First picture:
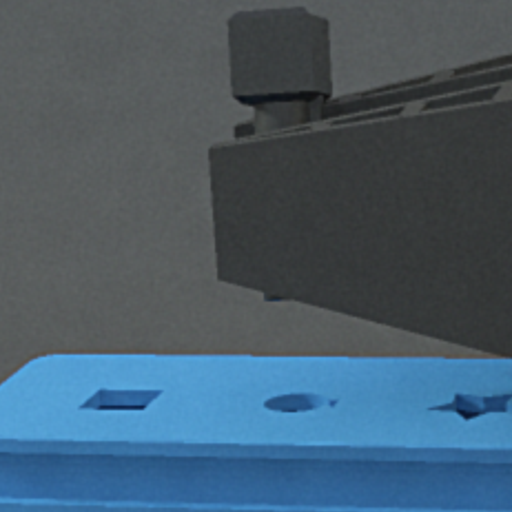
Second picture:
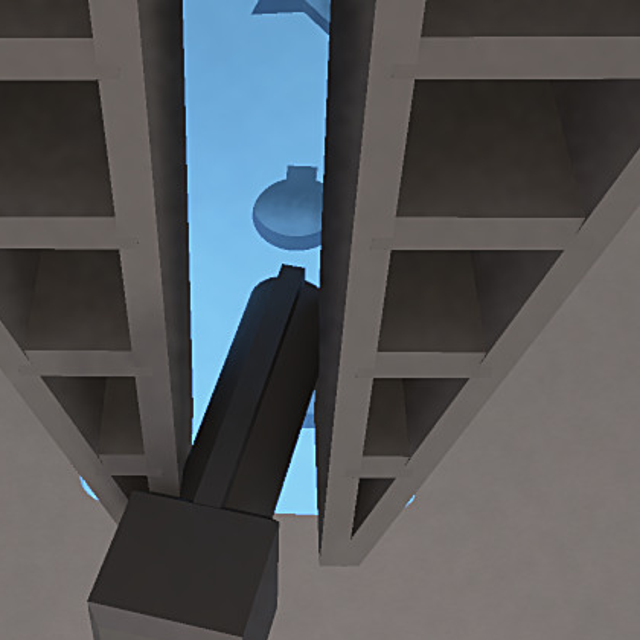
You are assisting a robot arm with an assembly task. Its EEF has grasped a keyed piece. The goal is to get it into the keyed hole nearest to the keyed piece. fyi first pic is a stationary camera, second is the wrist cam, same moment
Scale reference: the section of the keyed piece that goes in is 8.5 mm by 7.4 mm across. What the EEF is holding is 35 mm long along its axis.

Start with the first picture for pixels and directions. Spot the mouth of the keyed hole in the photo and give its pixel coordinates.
(296, 402)
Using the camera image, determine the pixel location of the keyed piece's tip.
(293, 299)
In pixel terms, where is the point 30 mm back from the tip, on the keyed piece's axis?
(280, 56)
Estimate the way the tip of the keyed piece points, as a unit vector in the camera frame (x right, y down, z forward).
[0.05, 1.00, -0.01]
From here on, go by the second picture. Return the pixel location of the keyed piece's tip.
(293, 308)
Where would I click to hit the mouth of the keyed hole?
(297, 215)
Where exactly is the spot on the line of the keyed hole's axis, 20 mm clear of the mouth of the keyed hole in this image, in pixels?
(302, 372)
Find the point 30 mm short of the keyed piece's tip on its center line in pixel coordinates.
(187, 607)
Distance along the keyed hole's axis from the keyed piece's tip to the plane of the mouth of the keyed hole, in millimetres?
13.0 mm
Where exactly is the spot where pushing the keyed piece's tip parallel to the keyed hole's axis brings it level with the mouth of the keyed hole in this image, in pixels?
(290, 211)
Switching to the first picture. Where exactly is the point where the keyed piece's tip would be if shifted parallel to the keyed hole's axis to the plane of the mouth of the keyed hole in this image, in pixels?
(300, 401)
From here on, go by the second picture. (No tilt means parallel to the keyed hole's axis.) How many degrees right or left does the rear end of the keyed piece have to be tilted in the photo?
15° right.
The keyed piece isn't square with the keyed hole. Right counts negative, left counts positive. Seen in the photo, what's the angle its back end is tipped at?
15°
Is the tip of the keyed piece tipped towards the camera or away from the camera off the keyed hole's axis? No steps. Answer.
towards
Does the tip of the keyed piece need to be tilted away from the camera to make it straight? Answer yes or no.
yes
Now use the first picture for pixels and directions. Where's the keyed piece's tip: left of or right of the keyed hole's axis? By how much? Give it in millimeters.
right, 0.6 mm
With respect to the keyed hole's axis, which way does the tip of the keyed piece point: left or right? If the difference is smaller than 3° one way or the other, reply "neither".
neither
